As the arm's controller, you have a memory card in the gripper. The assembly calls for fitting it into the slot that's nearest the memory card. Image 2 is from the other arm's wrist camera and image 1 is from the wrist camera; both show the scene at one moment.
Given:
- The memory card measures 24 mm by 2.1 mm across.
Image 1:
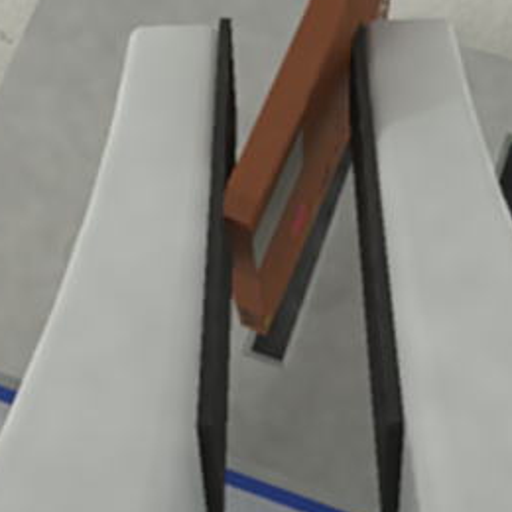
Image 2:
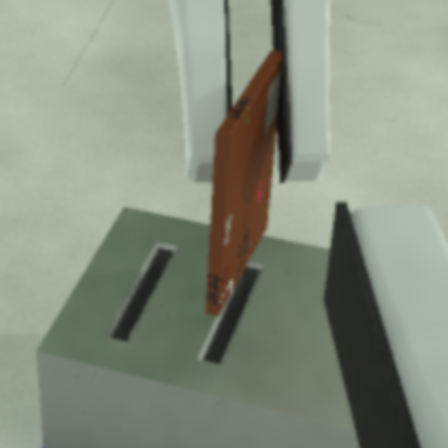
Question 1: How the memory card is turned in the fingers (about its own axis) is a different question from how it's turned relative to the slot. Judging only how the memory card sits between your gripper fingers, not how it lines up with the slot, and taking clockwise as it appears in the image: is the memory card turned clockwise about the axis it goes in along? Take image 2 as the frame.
Yes

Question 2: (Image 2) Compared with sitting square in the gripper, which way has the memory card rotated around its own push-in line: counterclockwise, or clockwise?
It has rotated clockwise, by 24 degrees.

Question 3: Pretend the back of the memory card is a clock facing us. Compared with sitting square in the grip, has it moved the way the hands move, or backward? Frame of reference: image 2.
It has moved the way the hands move, 24°.

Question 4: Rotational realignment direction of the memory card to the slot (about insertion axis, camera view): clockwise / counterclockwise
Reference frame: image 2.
counterclockwise

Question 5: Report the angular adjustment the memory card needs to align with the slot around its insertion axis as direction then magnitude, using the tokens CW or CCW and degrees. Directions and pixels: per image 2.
CCW 3

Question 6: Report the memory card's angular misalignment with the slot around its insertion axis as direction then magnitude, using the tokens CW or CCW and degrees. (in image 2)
CW 3
